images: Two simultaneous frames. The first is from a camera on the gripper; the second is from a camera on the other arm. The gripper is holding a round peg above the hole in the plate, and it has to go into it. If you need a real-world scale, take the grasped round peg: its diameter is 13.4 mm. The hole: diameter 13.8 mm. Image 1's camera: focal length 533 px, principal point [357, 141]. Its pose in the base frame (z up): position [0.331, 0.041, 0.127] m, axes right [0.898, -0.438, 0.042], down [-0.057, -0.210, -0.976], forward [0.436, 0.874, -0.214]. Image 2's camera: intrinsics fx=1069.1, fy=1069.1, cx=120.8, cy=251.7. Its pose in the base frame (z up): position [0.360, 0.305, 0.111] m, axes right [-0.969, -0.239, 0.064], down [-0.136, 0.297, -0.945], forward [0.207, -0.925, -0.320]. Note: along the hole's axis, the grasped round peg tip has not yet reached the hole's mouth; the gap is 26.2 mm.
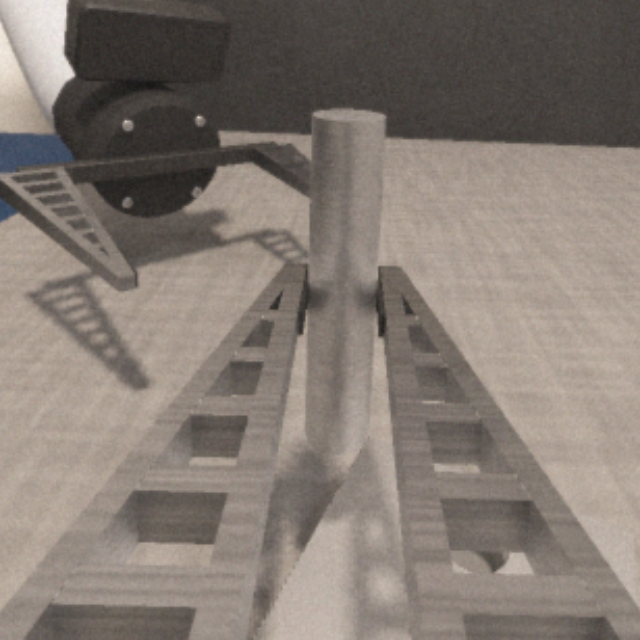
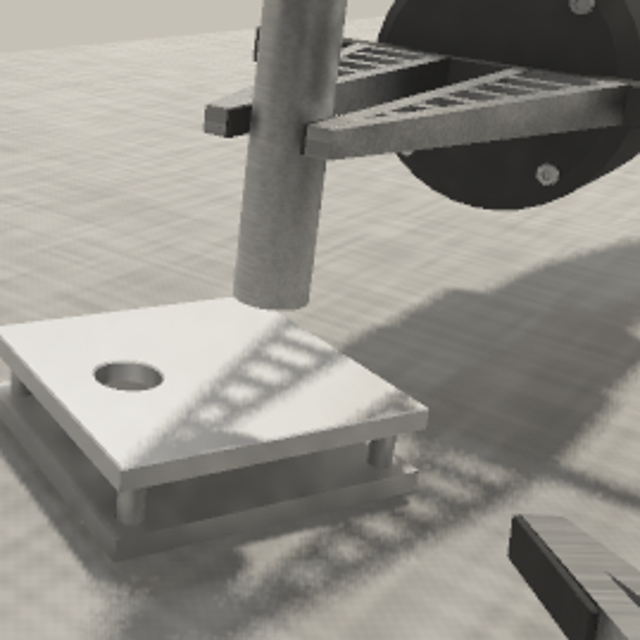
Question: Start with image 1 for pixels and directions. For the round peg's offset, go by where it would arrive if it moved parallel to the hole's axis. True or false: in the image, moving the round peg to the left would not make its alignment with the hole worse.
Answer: False
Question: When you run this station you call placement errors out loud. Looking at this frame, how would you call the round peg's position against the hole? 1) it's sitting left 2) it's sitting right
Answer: 1
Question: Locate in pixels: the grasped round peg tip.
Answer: [337, 429]
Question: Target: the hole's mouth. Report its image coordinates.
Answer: [474, 540]
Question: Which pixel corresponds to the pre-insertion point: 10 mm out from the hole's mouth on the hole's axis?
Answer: [479, 502]
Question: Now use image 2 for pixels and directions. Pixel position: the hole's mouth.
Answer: [128, 374]
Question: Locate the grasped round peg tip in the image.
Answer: [270, 296]
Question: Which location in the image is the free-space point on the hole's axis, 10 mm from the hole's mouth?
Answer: [131, 329]
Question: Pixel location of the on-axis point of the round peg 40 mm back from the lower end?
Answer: [296, 69]
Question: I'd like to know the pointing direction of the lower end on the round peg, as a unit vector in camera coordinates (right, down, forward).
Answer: [-0.06, 0.95, 0.32]
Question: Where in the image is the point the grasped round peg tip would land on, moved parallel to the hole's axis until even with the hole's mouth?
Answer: [254, 429]
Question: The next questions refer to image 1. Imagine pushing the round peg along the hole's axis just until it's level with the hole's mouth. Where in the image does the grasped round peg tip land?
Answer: [333, 532]
